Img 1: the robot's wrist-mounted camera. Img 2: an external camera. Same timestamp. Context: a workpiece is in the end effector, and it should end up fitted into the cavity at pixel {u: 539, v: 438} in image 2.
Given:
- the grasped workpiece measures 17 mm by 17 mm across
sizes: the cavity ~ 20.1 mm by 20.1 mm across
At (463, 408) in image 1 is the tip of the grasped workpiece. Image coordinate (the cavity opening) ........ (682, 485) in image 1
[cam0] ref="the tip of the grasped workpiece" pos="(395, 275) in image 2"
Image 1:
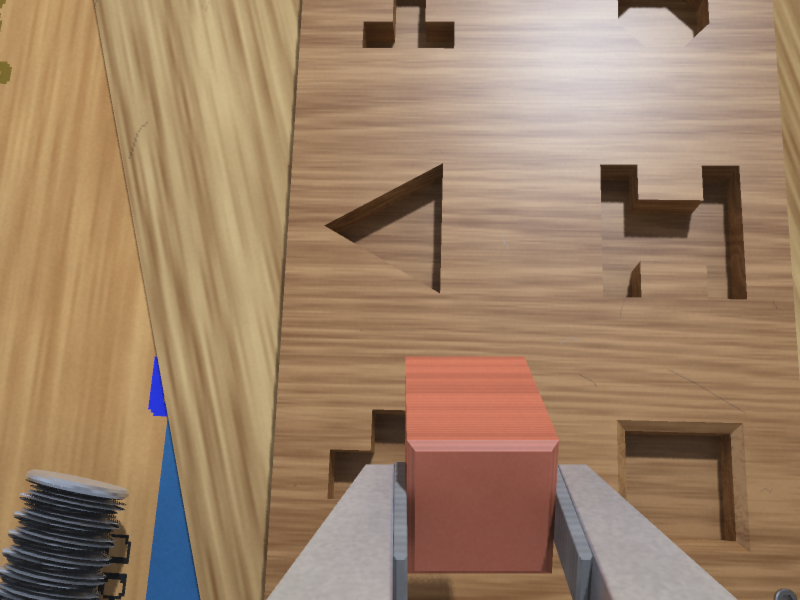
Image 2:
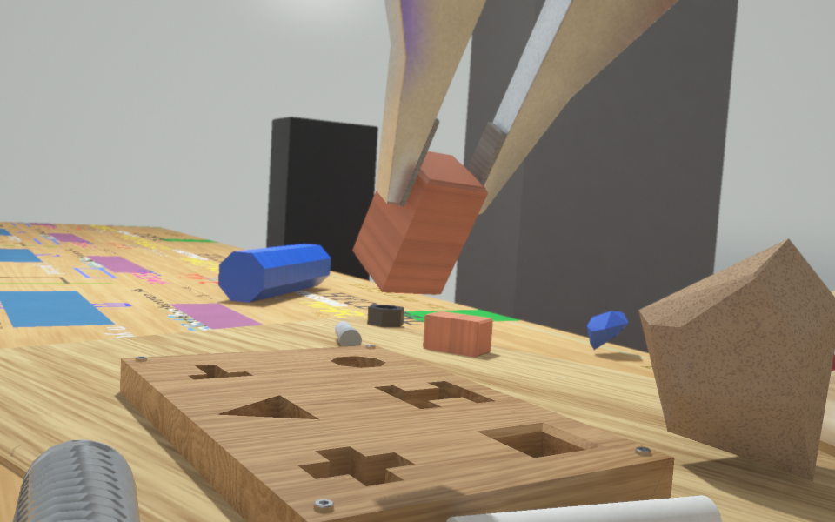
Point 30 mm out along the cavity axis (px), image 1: (733, 481)
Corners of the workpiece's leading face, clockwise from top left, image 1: (411, 360), (516, 360), (512, 456), (411, 456)
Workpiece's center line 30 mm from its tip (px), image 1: (481, 512)
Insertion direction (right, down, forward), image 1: [0.05, 0.23, 0.97]
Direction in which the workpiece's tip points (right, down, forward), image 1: [0.00, -0.27, 0.96]
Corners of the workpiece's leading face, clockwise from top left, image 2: (356, 255), (407, 259), (434, 294), (381, 292)
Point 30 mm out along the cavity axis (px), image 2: (547, 327)
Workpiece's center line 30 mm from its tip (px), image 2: (441, 166)
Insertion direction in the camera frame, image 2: [-0.06, 1.00, 0.08]
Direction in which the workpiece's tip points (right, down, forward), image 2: [-0.36, 0.82, 0.43]
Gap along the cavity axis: 43 mm
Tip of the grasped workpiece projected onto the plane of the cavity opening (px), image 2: (384, 447)
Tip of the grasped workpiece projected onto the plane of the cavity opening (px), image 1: (459, 431)

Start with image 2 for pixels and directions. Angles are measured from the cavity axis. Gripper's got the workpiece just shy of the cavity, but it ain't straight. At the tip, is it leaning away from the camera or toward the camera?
Away

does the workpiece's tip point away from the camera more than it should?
yes

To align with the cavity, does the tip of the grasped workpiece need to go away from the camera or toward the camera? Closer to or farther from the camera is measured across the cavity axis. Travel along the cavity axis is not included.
Away

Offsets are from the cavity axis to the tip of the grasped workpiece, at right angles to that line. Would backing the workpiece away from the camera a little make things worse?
No

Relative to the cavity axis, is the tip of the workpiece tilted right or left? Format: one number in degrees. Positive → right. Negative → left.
-20

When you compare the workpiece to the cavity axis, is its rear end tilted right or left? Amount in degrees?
Right, 20°
